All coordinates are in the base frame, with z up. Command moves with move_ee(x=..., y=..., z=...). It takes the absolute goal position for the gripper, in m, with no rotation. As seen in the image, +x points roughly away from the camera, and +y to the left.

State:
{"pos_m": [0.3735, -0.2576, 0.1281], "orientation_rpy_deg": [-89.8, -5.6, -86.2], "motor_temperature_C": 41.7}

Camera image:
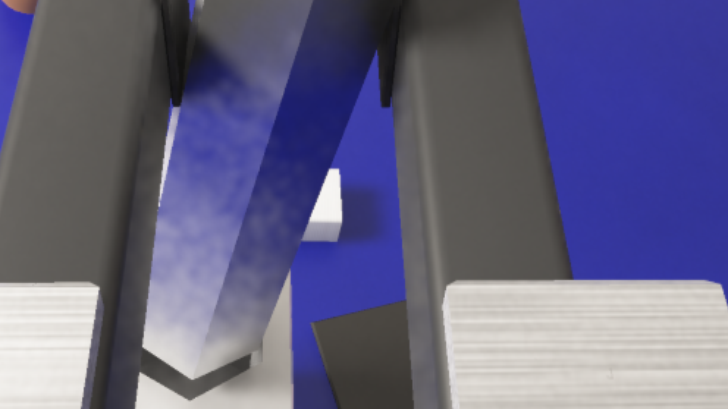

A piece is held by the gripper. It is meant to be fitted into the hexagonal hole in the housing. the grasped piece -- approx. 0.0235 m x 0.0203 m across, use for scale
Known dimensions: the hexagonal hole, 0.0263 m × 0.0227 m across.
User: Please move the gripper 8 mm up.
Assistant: move_ee(x=0.3735, y=-0.2576, z=0.1361)
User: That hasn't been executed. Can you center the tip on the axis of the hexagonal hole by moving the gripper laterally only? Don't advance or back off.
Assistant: move_ee(x=0.3735, y=-0.2572, z=0.1281)
